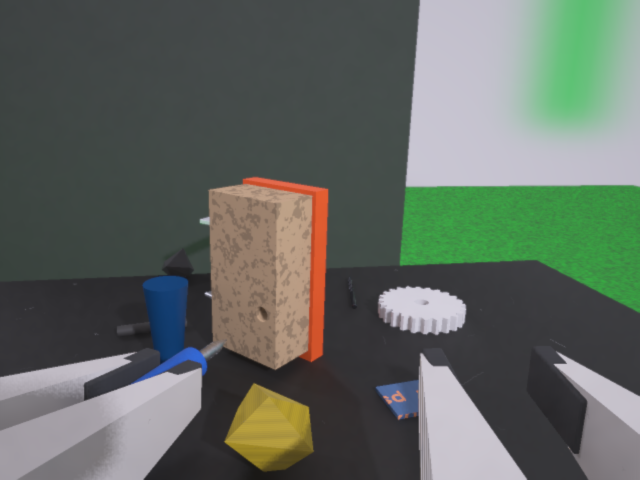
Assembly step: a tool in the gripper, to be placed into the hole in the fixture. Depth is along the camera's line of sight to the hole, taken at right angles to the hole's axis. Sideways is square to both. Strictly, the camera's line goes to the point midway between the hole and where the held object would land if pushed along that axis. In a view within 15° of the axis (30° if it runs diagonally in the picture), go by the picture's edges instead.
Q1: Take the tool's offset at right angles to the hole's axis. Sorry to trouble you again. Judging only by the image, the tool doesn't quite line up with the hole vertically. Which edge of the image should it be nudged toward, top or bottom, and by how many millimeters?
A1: Top, 4.0 mm
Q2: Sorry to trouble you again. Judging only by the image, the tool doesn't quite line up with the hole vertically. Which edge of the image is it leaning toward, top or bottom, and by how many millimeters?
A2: Bottom, 4.0 mm
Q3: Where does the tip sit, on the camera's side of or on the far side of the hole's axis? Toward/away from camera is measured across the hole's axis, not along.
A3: far side
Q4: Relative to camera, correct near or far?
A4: Near
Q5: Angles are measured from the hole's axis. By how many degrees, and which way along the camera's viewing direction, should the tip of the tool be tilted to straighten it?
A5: 9° toward the camera
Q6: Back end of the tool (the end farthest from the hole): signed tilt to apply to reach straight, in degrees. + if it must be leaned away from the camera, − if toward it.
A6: 9°
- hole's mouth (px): [261, 314]
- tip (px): [226, 339]
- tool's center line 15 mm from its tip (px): [205, 353]
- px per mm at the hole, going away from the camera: 1.4
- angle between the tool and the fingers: 7°
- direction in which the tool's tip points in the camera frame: [0.43, -0.24, 0.87]
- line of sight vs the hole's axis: 49°
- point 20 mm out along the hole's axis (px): [231, 327]
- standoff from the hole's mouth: 23.6 mm
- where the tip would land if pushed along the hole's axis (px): [261, 323]
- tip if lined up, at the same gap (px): [225, 330]
